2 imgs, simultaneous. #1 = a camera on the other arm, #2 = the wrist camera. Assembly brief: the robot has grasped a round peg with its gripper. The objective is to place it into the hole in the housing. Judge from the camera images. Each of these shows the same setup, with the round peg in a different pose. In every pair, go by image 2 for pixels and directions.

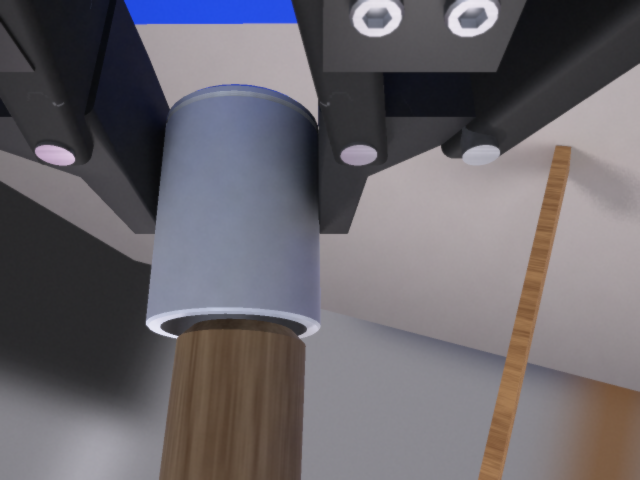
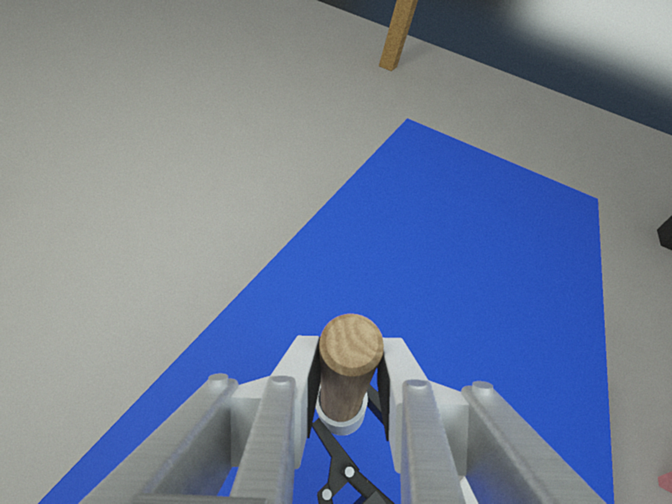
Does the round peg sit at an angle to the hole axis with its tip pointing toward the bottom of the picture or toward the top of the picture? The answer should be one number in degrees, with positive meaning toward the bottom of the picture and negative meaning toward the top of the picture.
0
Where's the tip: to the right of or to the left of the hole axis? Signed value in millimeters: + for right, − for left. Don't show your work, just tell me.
-0.1
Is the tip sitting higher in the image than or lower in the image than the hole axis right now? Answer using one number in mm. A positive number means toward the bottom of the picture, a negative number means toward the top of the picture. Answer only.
2.1
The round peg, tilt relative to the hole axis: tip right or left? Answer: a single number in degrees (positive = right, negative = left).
-3
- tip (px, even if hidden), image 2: (340, 401)
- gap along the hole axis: 0.5 mm

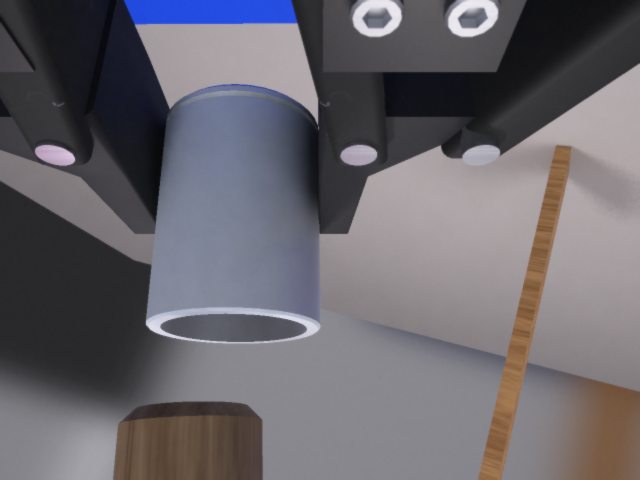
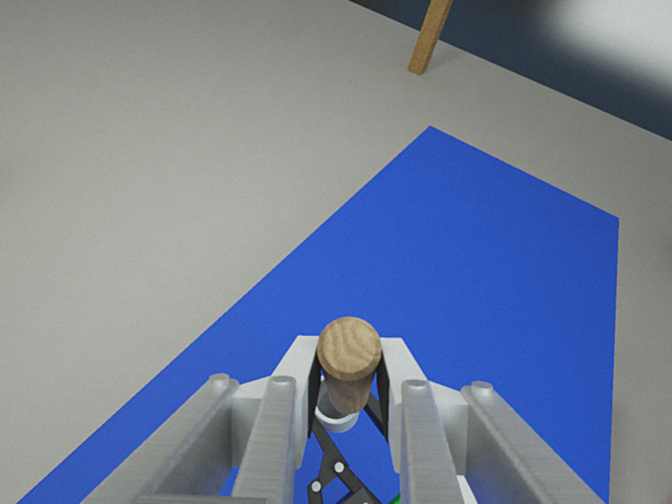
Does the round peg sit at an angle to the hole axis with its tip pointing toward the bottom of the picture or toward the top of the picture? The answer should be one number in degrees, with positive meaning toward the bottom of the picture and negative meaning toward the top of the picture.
-3
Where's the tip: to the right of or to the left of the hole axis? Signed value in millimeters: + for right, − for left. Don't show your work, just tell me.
6.8
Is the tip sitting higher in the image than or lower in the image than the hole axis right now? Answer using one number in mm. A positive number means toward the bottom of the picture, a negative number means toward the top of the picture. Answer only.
1.2
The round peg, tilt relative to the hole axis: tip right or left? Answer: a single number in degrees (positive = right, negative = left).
0
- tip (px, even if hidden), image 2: (348, 394)
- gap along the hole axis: 12.2 mm

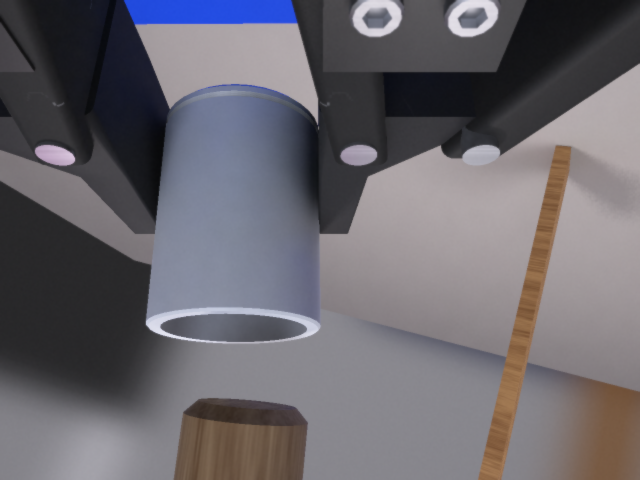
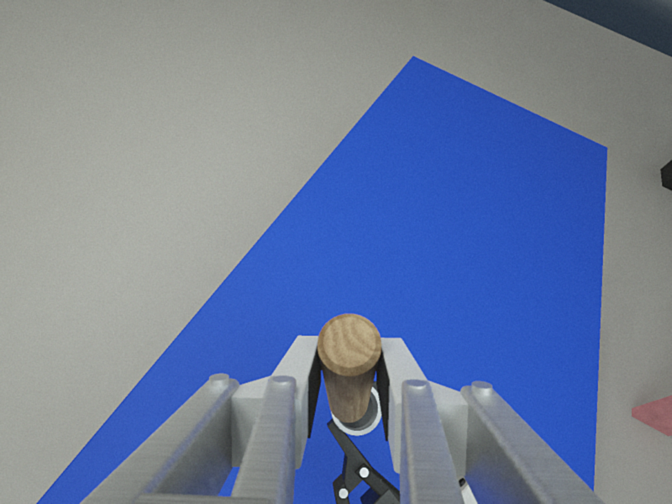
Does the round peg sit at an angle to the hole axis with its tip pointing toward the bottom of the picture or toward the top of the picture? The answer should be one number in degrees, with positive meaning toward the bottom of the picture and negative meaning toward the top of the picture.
10
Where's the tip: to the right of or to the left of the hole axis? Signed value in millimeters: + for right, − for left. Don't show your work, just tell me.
-4.5
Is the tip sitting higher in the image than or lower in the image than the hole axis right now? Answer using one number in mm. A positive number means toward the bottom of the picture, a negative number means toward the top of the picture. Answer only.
-2.3
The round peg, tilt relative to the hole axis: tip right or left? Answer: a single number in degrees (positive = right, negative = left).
1
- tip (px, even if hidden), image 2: (348, 402)
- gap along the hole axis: 11.1 mm

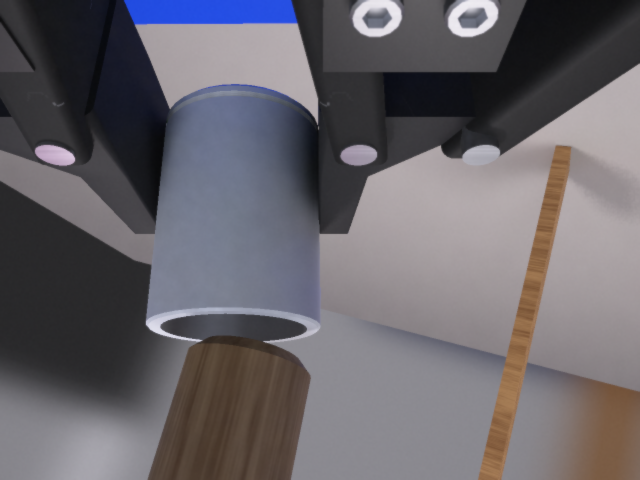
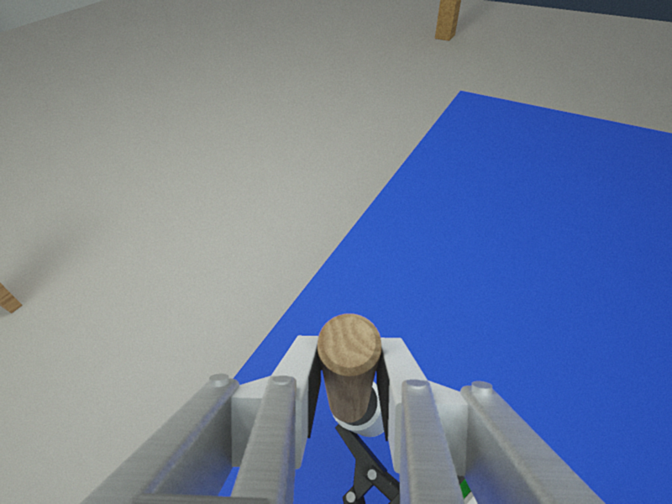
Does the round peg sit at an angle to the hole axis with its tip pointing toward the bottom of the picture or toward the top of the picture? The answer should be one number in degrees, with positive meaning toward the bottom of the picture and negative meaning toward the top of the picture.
1
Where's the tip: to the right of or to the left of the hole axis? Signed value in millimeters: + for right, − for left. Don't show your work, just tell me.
-3.0
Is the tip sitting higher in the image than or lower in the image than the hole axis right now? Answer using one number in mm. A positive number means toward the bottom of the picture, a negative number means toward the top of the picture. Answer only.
0.8
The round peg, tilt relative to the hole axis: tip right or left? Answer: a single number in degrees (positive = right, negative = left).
-14
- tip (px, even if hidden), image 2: (348, 402)
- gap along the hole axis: 3.6 mm
